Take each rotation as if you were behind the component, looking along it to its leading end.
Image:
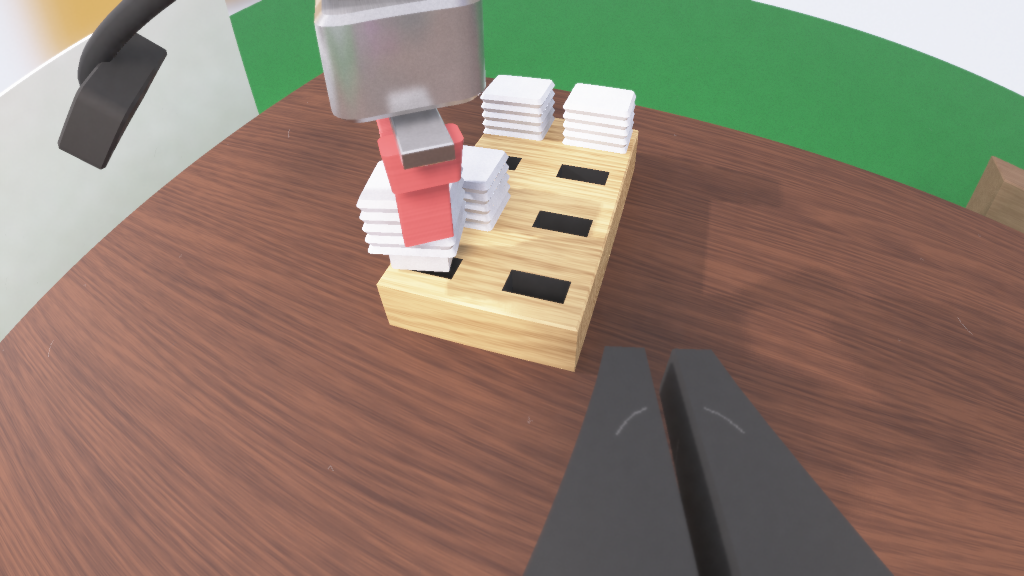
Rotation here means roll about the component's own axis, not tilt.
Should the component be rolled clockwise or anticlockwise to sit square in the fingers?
Anticlockwise
